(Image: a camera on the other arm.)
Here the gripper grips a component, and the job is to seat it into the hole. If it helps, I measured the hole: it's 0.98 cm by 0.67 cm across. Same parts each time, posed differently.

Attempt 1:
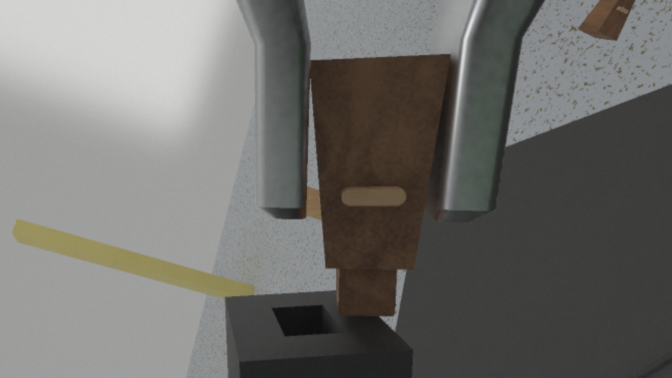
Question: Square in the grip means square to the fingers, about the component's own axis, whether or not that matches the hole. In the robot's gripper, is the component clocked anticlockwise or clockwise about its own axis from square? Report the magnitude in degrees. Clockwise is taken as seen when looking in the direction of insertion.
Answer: clockwise, 1°
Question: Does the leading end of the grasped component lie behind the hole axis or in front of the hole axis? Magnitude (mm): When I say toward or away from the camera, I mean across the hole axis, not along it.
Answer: behind, 5 mm
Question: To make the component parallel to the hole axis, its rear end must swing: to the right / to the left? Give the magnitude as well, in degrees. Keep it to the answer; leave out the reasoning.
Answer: 0°
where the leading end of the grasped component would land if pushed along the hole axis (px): (363,308)

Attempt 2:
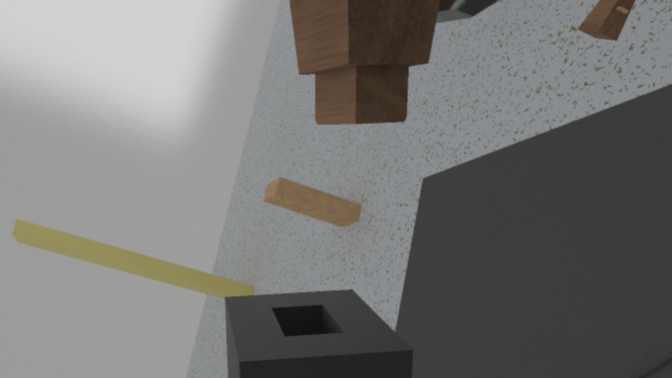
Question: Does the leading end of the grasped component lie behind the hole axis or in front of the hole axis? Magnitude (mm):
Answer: behind, 5 mm
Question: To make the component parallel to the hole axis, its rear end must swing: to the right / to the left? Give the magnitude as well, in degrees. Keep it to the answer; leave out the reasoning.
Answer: 0°
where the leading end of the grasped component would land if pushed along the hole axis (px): (355,306)

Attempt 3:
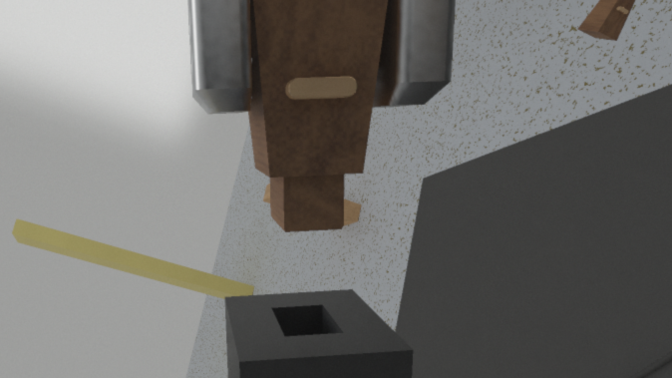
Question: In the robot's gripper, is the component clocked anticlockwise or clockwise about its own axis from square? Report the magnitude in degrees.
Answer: 0°
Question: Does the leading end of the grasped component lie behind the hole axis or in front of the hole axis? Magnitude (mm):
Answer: 0 mm
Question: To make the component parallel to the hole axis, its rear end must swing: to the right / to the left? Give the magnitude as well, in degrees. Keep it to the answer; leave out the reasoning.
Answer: 0°
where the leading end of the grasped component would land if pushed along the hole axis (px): (305,319)
